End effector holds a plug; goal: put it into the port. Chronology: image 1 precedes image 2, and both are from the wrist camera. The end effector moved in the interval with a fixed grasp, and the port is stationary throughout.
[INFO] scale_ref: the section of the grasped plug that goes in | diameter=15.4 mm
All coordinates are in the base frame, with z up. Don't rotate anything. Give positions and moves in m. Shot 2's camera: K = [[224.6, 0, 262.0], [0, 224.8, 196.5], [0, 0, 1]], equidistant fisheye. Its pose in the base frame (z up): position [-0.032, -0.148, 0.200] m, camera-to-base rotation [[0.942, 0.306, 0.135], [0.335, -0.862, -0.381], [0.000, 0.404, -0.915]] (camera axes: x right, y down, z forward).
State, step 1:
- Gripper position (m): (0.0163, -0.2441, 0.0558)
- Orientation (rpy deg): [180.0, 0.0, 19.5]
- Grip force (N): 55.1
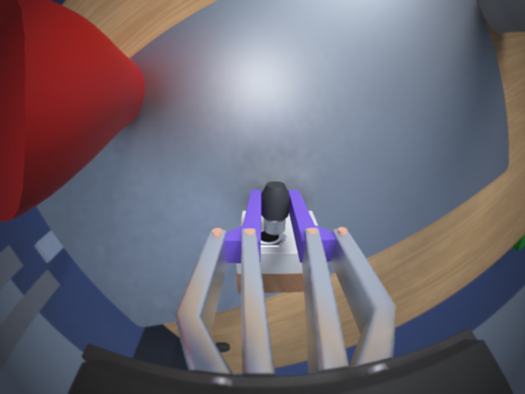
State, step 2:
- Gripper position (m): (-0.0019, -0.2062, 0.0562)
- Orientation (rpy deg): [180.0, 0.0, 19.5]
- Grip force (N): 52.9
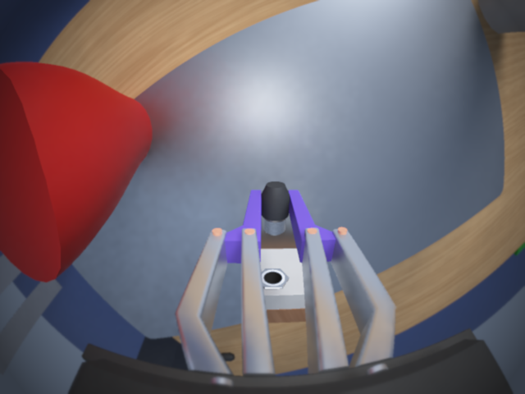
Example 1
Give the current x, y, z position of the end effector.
(-0.0019, -0.2062, 0.0562)
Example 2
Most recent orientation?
[180.0, 0.0, 19.5]
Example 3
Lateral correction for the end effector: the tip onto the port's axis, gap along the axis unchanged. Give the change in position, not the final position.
(0.0001, 0.0000, 0.0011)
